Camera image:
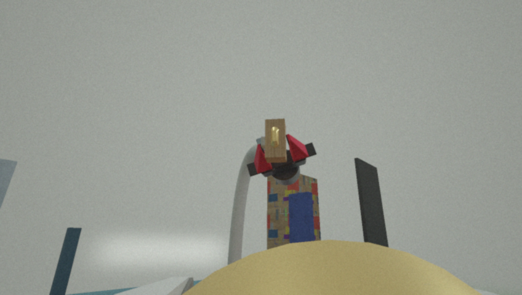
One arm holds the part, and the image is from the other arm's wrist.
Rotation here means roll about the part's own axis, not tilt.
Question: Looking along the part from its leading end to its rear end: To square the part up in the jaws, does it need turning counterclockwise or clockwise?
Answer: counterclockwise
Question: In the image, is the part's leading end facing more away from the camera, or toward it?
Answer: toward
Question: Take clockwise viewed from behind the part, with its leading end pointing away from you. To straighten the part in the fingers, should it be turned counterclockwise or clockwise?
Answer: clockwise
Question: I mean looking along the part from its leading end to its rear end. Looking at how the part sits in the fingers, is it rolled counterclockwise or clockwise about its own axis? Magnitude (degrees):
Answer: clockwise, 17.2°
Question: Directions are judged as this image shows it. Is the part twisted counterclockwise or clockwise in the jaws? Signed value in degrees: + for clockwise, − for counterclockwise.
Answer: 17.2
